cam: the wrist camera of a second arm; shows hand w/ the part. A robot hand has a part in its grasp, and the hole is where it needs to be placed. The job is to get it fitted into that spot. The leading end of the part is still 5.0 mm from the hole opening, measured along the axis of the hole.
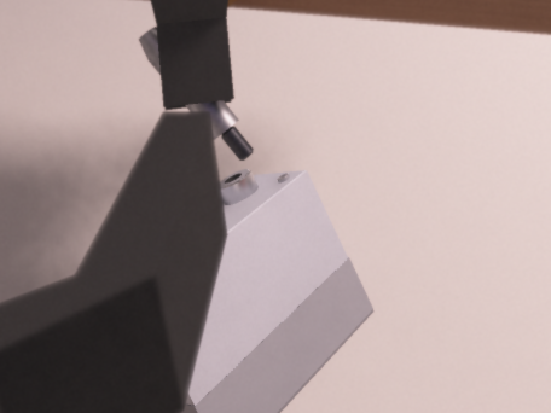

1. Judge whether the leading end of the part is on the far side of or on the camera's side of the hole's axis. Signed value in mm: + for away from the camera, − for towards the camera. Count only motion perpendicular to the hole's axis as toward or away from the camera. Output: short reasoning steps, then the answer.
Leading end at (248, 156), hole at (233, 178)
Gap along the axis ≈ 5.0 mm
Pushed straight in, it lands at (254, 170)
Its miss has a component of 3.0 px towards the camera
Scale that way ≈ 0.81 px/mm
Offset = 3.0 / 0.81 = 3.7 mm
=> -3.7
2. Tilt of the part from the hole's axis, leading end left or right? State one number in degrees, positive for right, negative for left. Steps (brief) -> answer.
Leading end at (248, 156)
50 mm back along its center line: (149, 36)
If it were straight, that would be at (180, 15)
The difference has a component of 37.1 px left
At about 3.29 px/mm, that's 37.1 / 3.29 = 11.3 mm
Its rear end leans asin(11.3 / 50) = 13° that way, so its leading end points right
=> 13
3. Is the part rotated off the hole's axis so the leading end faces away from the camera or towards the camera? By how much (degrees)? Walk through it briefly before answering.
If it were straight, the part would be seen about 76° from end-on
It's seen about 87° from end-on
Its rear end leans 87 - 76 = 11° away from the camera, so its leading end points towards the camera
=> Towards, 11°
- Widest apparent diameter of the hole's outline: 20 px
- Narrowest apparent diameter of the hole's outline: 5 px
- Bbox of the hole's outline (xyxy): [224, 173, 242, 183]
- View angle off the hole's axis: 75°
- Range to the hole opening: 27.3 cm
